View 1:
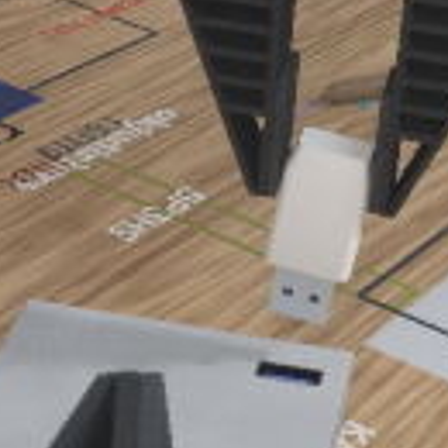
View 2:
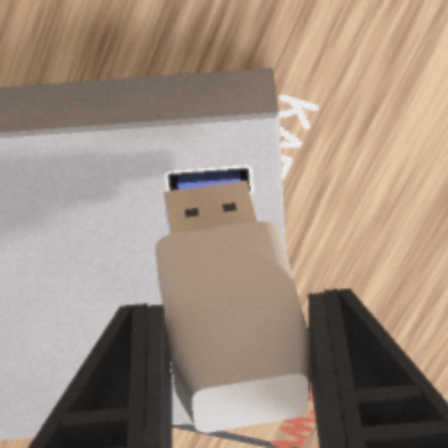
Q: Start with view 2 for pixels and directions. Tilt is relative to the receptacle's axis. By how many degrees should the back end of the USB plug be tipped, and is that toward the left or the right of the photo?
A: 6°, toward the left.
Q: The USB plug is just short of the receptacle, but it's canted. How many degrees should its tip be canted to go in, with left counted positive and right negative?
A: -6°
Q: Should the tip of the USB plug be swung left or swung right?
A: It should be swung right.
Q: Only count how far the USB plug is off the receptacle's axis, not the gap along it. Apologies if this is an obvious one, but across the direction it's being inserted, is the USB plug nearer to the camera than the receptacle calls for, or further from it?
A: nearer
